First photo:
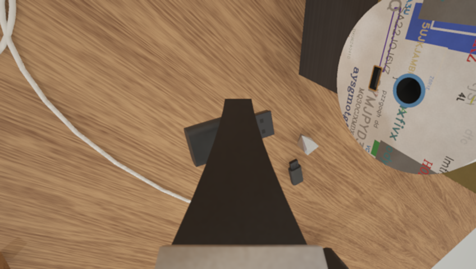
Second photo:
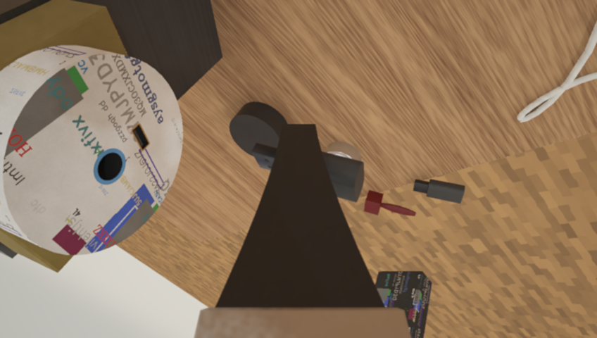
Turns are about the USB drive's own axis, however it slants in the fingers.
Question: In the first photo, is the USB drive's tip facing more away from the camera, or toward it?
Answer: away

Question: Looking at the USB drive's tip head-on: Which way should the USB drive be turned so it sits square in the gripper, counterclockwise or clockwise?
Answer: counterclockwise

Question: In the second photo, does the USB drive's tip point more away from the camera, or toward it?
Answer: away

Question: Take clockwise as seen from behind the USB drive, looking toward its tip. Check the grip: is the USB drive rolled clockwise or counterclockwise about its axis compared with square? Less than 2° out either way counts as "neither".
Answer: counterclockwise

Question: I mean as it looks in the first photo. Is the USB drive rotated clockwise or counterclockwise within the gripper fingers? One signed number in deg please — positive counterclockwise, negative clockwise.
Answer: 23
